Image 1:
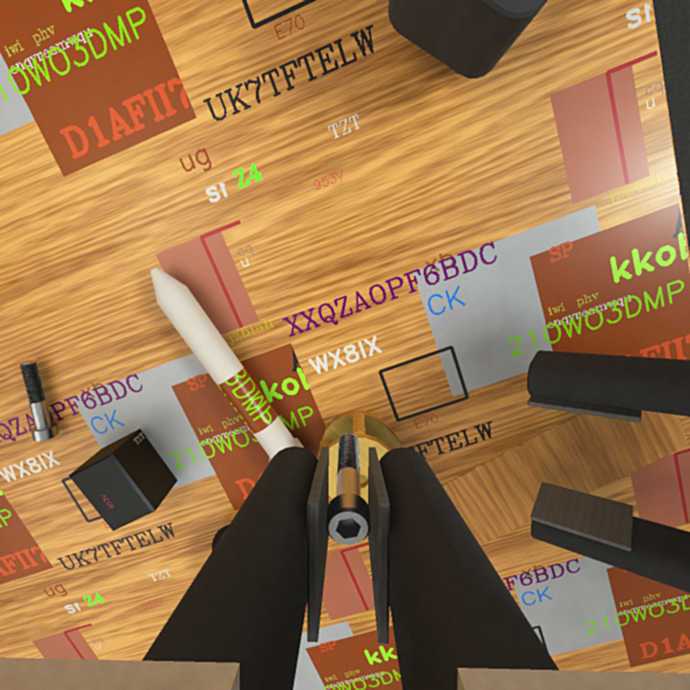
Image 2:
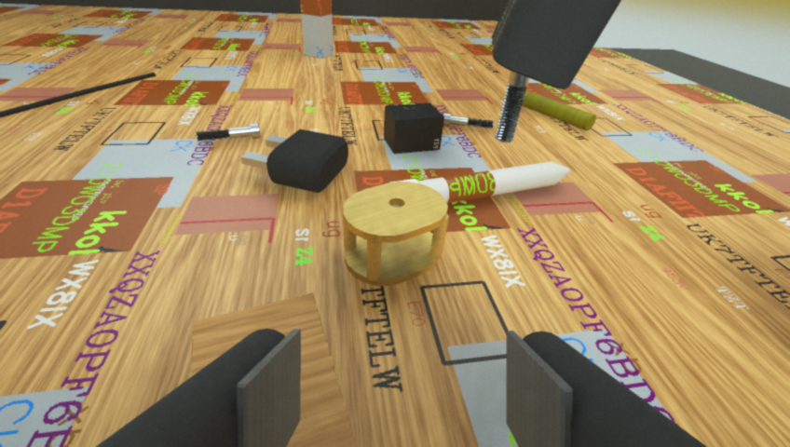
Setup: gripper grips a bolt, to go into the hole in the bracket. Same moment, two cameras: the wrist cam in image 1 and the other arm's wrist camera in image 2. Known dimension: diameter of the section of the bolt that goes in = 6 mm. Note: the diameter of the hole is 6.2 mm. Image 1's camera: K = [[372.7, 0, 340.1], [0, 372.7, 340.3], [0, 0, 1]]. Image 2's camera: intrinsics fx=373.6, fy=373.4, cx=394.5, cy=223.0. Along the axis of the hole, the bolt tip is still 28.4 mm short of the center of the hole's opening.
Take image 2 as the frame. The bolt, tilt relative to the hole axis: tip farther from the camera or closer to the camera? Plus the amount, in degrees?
0.0 degrees
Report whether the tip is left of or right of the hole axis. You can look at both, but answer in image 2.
Right
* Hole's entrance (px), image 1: x=360, y=481
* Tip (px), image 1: x=348, y=441
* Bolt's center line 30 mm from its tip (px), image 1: x=348, y=510
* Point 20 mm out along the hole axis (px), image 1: x=362, y=517
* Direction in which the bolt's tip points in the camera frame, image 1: [0.02, -0.25, 0.97]
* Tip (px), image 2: x=503, y=139
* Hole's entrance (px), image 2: x=396, y=202
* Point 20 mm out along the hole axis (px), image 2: x=400, y=154
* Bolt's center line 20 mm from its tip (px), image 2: x=519, y=76
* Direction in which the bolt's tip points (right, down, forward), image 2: [-0.06, 0.79, 0.61]
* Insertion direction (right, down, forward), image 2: [-0.06, 0.79, 0.61]
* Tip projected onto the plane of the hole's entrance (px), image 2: x=486, y=209
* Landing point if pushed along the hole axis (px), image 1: x=348, y=402
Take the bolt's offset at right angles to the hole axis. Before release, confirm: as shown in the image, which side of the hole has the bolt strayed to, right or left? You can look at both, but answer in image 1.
Left
